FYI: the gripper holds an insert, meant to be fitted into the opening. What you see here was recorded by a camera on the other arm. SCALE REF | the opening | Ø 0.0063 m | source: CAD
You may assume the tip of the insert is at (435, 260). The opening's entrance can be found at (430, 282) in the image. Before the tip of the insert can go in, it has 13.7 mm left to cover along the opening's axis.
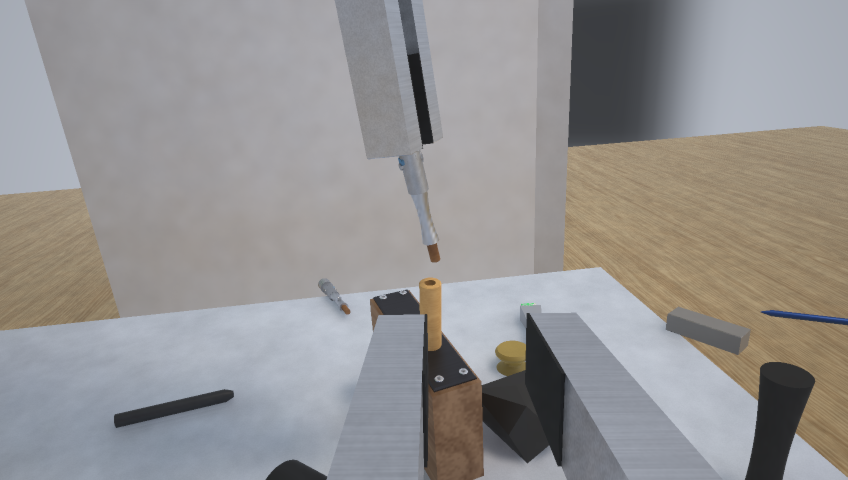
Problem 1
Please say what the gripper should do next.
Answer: Swing the insert's tail end 11.6° to the right and 2.8° away from the viewer, pivoting on its tip. Shift the insert 3 mm to the left and 1 mm toward the viewer. Then guide it straight in.

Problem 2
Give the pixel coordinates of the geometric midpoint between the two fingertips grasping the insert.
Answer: (407, 148)

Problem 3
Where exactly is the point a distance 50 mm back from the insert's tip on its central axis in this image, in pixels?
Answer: (414, 175)

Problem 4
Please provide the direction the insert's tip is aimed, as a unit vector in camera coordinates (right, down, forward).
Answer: [0.22, 0.85, 0.48]

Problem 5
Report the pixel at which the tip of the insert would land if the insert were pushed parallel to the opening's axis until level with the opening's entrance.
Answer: (435, 281)
